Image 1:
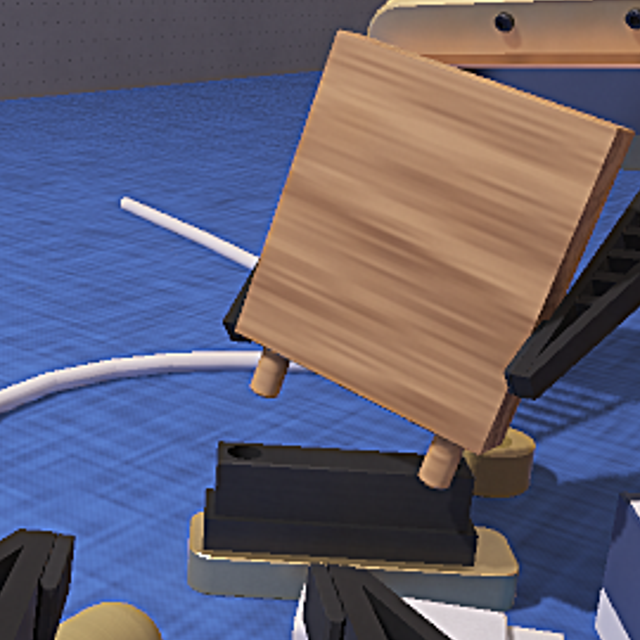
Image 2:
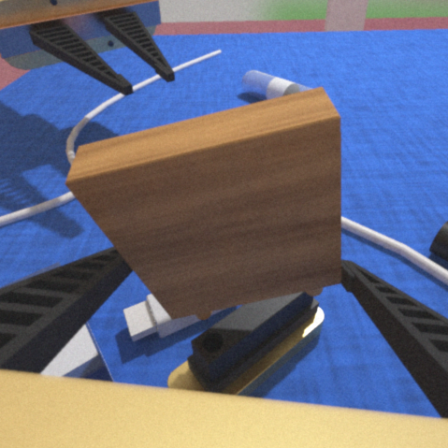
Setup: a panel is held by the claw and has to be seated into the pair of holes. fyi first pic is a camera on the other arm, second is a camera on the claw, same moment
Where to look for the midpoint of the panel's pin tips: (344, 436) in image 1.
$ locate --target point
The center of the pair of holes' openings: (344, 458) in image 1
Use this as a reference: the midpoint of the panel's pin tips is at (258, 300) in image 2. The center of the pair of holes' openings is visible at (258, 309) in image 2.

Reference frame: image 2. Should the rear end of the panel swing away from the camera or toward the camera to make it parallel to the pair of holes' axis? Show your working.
Tip at (258, 300)
50 mm back along its center line: (229, 218)
If it were straight, that would be at (261, 197)
The difference has a component of 17.5 px toward the camera
At about 2.11 px/mm, that's 17.5 / 2.11 = 8.3 mm
Its rear end leans asin(8.3 / 50) = 10° that way, so its tip points away from the camera
So: away

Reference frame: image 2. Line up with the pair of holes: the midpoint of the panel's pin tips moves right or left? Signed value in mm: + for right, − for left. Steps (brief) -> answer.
Tip at (258, 300), pair of holes at (258, 309)
Gap along the axis ≈ 5.3 mm
Pushed straight in, it lands at (258, 309)
Its miss has a component of 0.4 px right
Scale that way ≈ 2.52 px/mm
Offset = 0.4 / 2.52 = 0.2 mm
So: -0.2

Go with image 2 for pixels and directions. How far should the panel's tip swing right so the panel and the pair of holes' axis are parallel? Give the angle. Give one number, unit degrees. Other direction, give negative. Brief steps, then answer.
Tip at (258, 300)
50 mm back along its center line: (229, 218)
If it were straight, that would be at (261, 197)
The difference has a component of 30.6 px left
At about 3.4 px/mm, that's 30.6 / 3.4 = 9.0 mm
Its rear end leans asin(9.0 / 50) = 10° that way, so its tip points right
So: -10

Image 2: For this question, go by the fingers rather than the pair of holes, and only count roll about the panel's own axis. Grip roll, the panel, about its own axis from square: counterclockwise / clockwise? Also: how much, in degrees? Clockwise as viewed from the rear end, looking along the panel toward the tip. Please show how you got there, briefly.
Across its tip, its midline runs from (196, 314) to (322, 287)
Square in the fingers, that would run from (197, 302) to (324, 299)
So it's rolled about 11° counterclockwise
So: 11° counterclockwise

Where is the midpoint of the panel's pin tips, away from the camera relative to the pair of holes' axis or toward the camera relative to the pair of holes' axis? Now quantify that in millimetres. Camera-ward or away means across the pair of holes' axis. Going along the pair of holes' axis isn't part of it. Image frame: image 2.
0.3 mm away

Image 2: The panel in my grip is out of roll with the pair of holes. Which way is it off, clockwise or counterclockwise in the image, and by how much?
Clockwise, by 33°.

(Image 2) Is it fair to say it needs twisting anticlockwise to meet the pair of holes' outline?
Yes

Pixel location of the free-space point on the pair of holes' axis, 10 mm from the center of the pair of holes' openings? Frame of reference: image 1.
(348, 416)

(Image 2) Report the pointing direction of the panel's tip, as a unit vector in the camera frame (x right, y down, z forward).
[0.20, 0.69, 0.70]

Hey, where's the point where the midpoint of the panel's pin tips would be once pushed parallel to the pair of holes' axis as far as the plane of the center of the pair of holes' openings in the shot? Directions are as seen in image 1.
(342, 458)
